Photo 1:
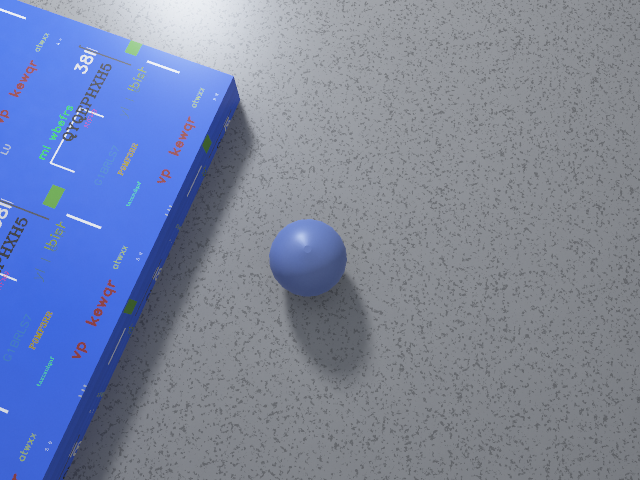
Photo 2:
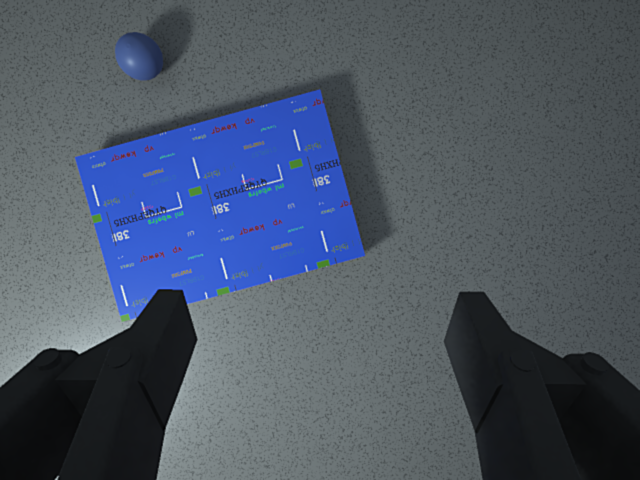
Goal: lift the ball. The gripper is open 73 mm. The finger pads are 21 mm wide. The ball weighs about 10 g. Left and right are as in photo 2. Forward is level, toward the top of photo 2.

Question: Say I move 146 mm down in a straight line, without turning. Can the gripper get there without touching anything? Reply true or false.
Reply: true
